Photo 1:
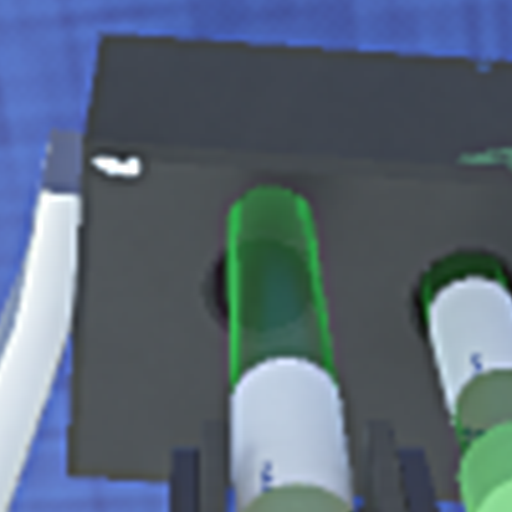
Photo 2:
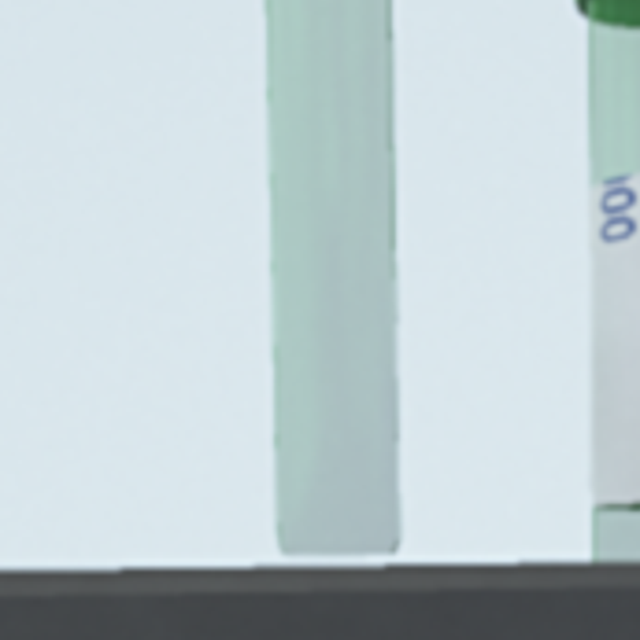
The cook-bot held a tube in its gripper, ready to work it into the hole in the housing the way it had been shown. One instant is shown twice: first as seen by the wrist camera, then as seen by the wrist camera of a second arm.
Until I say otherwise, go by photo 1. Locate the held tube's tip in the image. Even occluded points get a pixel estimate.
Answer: (269, 223)
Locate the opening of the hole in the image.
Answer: (262, 288)
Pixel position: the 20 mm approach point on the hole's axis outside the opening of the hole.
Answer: (267, 368)
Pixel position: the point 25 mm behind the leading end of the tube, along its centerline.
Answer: (278, 321)
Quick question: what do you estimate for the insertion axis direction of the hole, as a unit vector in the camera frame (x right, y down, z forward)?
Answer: [0.02, -0.43, 0.90]
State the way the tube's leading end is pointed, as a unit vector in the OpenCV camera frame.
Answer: [0.02, -0.43, 0.90]
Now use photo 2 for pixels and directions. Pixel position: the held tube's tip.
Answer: (339, 555)
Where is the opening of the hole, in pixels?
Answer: (334, 573)
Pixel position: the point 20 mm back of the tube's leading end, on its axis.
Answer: (334, 282)
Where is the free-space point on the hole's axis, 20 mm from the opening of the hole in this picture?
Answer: (329, 280)
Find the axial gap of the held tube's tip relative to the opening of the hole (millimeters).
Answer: 1.5
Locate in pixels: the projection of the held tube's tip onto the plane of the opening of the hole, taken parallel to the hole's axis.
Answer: (339, 575)
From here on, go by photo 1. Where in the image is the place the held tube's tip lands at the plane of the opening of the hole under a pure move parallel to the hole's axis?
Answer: (269, 218)
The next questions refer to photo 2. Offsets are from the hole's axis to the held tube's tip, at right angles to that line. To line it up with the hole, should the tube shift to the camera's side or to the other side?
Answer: the camera's side
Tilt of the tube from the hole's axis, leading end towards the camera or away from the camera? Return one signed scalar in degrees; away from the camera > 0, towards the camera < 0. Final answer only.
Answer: 0
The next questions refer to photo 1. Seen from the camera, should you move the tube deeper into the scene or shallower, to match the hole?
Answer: Deeper
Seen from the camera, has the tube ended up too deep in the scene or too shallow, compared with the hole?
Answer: Too shallow
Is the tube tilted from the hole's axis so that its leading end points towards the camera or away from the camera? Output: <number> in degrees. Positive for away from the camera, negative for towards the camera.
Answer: 0
